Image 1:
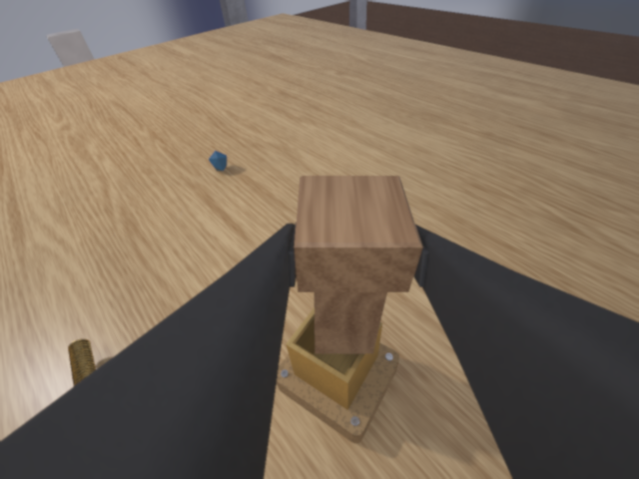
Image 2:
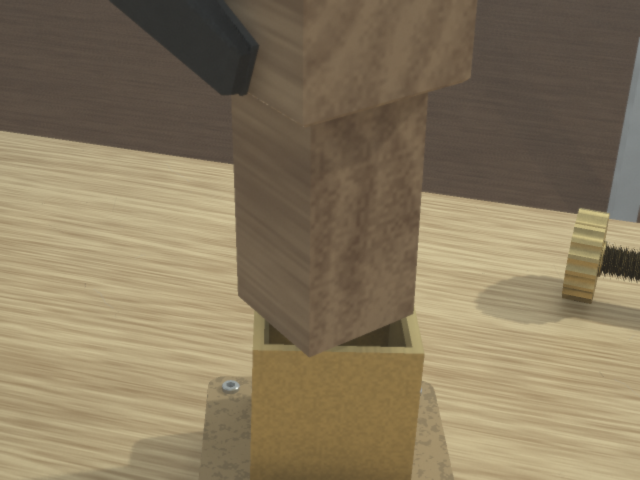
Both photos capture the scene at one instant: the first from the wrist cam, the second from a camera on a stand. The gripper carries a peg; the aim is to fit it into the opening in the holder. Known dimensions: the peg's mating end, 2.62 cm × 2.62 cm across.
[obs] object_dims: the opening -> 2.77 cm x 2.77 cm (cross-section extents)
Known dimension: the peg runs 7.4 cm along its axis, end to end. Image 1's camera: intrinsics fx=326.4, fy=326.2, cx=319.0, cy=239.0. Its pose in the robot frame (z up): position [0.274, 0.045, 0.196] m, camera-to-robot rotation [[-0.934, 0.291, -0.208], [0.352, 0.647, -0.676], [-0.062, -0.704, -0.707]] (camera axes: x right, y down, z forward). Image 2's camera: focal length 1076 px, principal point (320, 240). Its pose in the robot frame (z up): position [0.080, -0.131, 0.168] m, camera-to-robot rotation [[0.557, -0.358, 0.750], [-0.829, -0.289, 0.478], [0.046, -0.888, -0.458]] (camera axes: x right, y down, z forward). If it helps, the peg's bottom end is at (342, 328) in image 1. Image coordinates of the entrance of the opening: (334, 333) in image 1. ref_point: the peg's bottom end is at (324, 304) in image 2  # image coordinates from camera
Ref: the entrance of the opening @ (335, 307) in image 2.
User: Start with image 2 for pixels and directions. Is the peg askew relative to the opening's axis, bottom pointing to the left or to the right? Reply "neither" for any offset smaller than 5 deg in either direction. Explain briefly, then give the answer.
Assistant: Bottom at (324, 304)
50 mm back along its center line: (328, 79)
If it were straight, that would be at (337, 74)
The difference has a component of 8.9 px to the left
At about 5.39 px/mm, that's 8.9 / 5.39 = 1.7 mm
Its top leans asin(1.7 / 50) = 2° that way, so its bottom points to the right
Answer: neither
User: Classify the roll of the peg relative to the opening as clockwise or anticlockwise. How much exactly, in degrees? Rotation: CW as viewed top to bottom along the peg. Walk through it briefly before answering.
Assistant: Across its bottom, its midline runs from (272, 325) to (374, 285)
Matched to the opening, that would run from (261, 305) to (387, 304)
So it's rolled about 34° anticlockwise
Answer: 34 deg anticlockwise
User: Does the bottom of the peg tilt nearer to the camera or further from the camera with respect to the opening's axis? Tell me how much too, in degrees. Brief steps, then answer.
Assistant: Bottom at (324, 304)
50 mm back along its center line: (328, 79)
If it were straight, that would be at (337, 74)
The difference has a component of 5.1 px nearer to the camera
At about 1.74 px/mm, that's 5.1 / 1.74 = 2.9 mm
Its top leans asin(2.9 / 50) = 3° that way, so its bottom points further from the camera
Answer: 3 deg further
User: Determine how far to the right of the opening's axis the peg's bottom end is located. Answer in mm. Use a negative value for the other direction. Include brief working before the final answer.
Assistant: Bottom at (324, 304), opening at (335, 307)
Gap along the axis ≈ 2.5 mm
Pushed straight in, it lands at (324, 315)
Its miss has a component of 10.5 px to the left
Scale that way ≈ 4.75 px/mm
Offset = 10.5 / 4.75 = 2.2 mm
Answer: -2.2
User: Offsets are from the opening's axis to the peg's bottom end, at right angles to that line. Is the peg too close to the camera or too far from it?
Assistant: Too close
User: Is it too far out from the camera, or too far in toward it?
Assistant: Too far in toward the camera, 3.4 mm.
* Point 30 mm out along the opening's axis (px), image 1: (332, 297)
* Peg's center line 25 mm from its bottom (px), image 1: (345, 296)
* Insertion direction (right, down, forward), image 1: [0.06, 0.70, 0.71]
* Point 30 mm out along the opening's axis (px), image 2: (342, 178)
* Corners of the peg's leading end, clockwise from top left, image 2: (237, 295), (338, 258), (413, 313), (309, 357)
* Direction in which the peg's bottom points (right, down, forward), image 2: [-0.01, 0.86, 0.51]
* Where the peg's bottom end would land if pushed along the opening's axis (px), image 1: (342, 330)
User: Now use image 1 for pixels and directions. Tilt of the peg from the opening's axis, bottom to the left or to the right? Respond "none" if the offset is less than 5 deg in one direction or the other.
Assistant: none
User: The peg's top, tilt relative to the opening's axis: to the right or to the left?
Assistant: Right
